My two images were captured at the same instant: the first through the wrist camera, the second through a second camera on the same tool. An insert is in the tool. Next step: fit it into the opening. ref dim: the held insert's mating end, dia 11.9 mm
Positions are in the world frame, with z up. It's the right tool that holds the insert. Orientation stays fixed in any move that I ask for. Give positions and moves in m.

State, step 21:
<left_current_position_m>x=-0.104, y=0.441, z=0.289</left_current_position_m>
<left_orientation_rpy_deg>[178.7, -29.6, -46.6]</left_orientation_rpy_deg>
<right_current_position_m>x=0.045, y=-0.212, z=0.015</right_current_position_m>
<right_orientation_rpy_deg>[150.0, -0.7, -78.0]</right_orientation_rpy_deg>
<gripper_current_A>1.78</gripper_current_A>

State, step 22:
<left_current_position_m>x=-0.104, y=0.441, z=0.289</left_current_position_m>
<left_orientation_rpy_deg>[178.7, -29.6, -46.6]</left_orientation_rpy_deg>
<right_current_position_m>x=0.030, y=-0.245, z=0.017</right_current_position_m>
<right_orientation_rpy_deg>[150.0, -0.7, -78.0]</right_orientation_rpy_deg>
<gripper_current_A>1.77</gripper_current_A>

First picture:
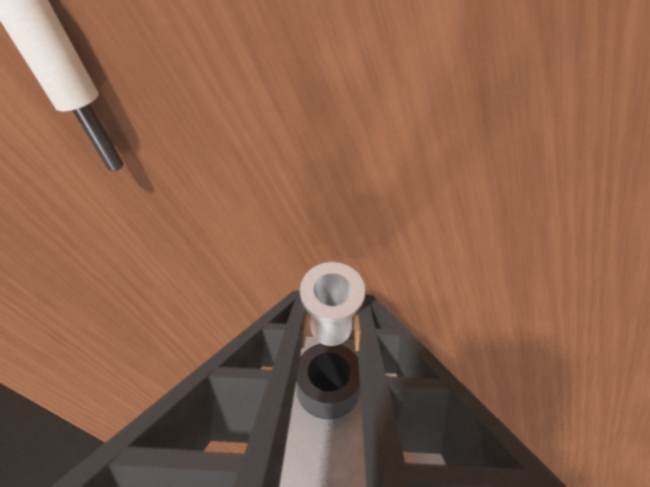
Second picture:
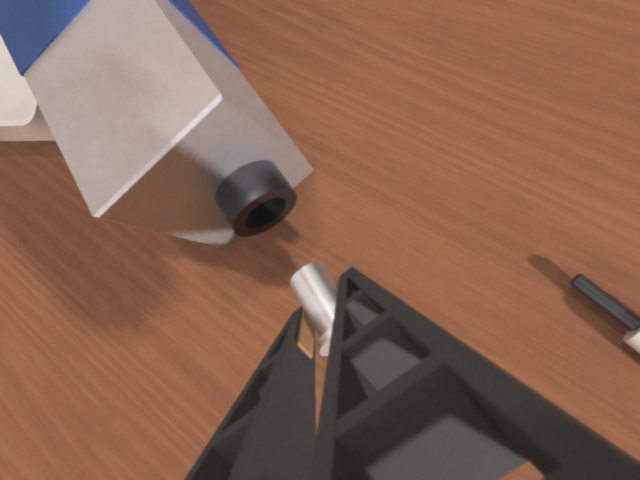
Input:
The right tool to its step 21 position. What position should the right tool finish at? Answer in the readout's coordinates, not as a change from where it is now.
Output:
x=0.045, y=-0.212, z=0.015
